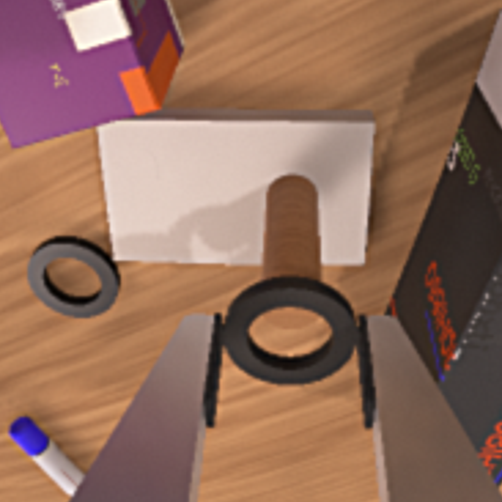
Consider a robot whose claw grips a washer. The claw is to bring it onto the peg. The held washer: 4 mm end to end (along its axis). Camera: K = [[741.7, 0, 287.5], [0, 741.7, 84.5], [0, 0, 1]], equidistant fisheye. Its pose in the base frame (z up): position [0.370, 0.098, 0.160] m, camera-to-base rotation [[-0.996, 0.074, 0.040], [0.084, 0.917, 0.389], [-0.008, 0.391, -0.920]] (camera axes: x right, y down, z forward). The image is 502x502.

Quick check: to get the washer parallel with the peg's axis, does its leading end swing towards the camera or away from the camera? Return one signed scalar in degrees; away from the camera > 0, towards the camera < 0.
0

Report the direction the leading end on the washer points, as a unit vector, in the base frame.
[0.00, 0.00, -1.00]

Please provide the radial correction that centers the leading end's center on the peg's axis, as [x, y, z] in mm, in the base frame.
[-0.7, -5.1, 0.0]

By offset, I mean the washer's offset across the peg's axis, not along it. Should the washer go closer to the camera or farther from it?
Closer

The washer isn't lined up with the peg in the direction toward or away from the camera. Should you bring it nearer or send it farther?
Nearer

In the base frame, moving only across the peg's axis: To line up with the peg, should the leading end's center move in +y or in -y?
-y

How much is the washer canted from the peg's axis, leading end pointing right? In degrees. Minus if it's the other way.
0

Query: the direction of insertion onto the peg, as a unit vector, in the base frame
[0.00, 0.00, -1.00]

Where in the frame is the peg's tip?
(291, 306)

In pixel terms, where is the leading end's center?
(290, 326)

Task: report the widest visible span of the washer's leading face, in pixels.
131

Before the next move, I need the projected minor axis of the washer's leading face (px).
96

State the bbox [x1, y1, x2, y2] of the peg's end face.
[259, 281, 323, 329]

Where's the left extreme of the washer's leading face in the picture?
(224, 325)

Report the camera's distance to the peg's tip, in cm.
14.7 cm

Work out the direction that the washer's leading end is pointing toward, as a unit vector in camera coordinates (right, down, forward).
[0.01, -0.39, 0.92]

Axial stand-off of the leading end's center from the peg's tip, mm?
0.2 mm

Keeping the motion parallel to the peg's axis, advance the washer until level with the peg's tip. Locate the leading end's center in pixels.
(290, 325)
